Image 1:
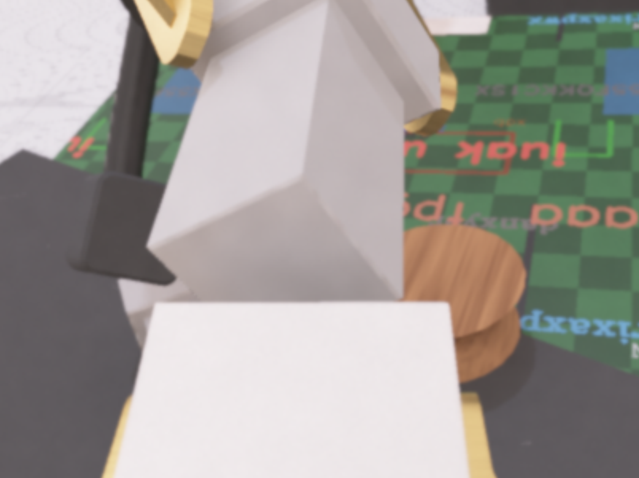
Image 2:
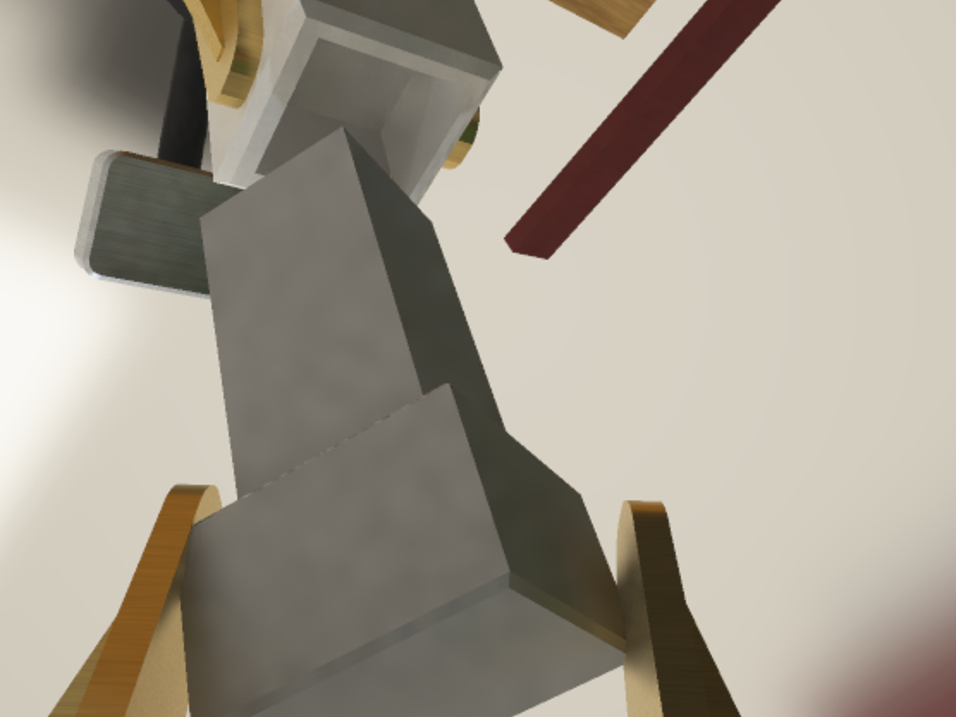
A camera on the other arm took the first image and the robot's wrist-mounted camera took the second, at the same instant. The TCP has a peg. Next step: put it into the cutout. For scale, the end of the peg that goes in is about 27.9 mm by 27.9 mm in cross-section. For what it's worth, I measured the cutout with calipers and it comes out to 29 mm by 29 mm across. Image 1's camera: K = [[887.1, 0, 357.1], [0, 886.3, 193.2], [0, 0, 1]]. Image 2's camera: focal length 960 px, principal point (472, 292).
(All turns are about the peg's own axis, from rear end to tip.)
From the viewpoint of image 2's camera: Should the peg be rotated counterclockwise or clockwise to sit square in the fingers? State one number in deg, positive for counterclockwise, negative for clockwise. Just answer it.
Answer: -29.6
